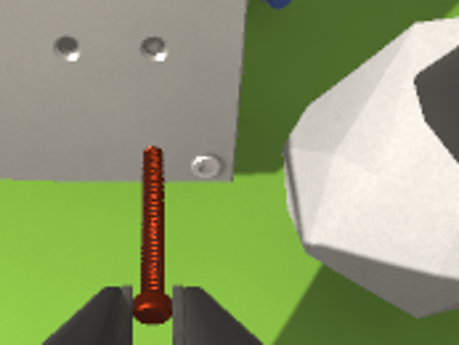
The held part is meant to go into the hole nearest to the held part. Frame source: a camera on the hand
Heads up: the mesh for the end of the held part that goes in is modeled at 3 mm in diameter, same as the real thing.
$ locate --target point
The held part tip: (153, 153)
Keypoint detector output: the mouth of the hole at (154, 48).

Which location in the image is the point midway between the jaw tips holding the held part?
(152, 295)

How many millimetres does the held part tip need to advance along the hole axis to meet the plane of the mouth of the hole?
25 mm

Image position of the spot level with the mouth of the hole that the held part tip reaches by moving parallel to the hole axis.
(153, 55)

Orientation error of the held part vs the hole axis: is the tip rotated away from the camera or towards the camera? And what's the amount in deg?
towards, 3.8°
